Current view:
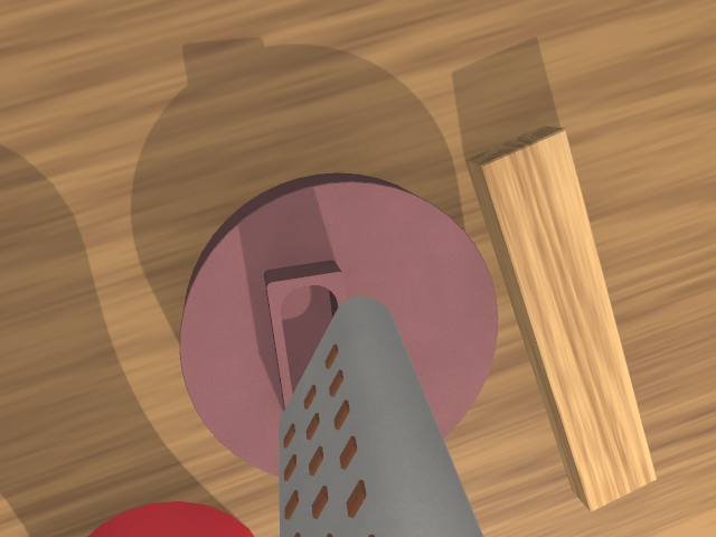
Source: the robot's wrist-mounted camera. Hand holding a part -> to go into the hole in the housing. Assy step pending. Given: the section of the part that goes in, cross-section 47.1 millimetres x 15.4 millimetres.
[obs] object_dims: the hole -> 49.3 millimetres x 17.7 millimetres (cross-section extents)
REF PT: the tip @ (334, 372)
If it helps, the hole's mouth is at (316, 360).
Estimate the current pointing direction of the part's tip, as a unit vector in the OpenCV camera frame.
[-0.13, -0.36, 0.93]

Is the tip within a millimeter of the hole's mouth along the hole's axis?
No

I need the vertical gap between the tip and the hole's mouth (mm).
29.5 mm

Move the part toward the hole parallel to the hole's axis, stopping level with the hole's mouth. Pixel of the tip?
(318, 332)

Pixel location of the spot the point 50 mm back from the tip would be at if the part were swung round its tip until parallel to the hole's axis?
(377, 482)

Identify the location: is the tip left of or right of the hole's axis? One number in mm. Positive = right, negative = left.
3.6

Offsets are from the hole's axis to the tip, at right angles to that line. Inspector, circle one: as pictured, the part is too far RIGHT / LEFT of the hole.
Right

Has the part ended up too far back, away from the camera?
No

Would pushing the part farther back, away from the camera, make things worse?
No

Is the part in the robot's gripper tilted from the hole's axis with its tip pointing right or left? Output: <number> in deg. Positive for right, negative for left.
6

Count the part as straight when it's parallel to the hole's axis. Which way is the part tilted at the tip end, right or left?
Right

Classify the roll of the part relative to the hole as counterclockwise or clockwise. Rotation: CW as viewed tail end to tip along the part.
Clockwise
